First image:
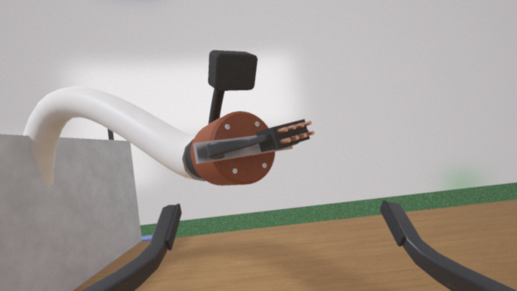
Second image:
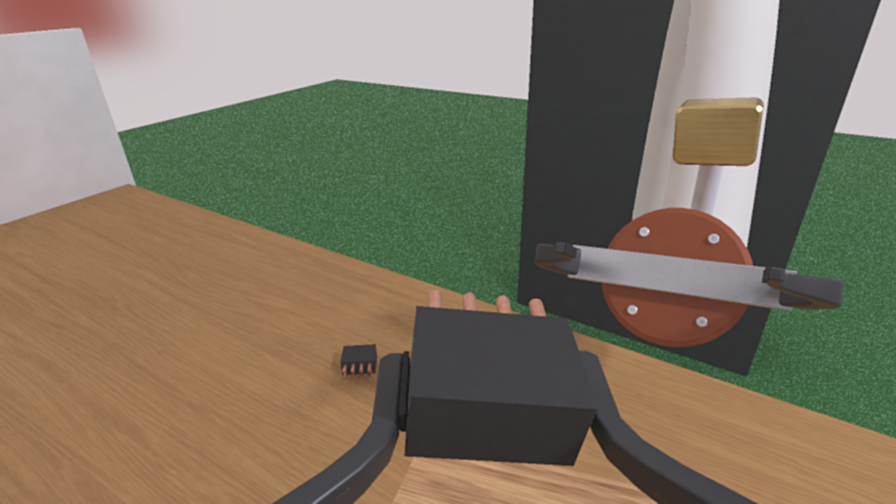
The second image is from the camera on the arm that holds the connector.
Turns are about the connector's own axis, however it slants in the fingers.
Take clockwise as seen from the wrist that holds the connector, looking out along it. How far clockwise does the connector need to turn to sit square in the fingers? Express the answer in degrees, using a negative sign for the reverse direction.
-7

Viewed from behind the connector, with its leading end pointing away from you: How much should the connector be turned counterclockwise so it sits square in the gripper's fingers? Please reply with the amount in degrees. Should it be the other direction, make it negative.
7

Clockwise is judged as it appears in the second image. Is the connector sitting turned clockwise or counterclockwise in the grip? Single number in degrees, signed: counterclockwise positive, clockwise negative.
-7

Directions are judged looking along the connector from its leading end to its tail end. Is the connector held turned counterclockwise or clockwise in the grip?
Counterclockwise

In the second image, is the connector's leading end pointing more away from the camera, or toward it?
Away

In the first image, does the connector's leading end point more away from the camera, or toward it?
Toward
